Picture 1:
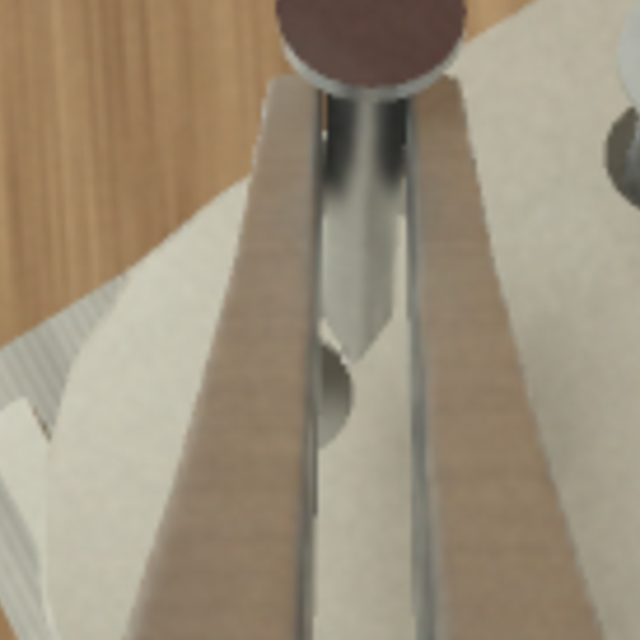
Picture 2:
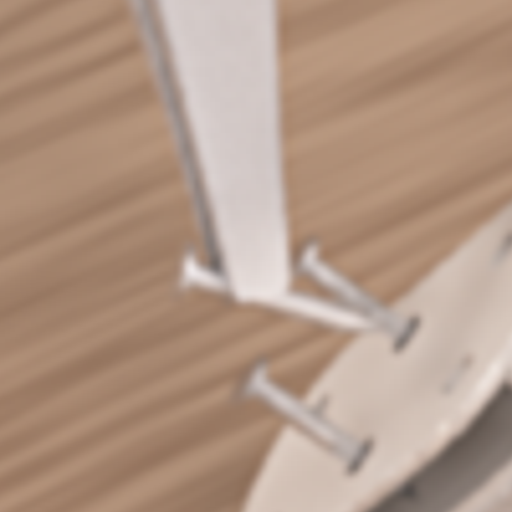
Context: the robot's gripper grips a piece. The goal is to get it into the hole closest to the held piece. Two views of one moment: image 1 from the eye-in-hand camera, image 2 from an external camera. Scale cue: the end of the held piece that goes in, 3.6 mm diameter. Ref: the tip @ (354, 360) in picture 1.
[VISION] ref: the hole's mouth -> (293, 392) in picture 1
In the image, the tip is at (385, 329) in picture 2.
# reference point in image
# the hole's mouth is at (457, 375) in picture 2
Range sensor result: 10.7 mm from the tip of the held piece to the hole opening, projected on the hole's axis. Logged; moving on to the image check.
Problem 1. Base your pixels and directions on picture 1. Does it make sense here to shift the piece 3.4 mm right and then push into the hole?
Not yet. That move goes the wrong way. Tilt the piece's back end 2° left and 19° down in the image, pivoting on its tip. Shift the piece 3.4 mm left. Then guide it straight in.
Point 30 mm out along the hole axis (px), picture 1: (269, 273)
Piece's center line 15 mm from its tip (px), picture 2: (279, 300)
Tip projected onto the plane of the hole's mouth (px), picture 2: (449, 374)
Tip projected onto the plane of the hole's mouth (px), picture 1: (357, 396)

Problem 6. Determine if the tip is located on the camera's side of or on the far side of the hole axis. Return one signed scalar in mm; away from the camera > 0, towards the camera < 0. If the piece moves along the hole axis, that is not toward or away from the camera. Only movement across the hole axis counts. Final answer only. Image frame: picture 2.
3.4

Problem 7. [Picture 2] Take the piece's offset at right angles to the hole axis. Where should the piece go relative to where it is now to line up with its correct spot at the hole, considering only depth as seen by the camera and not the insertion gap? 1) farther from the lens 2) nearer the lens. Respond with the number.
2
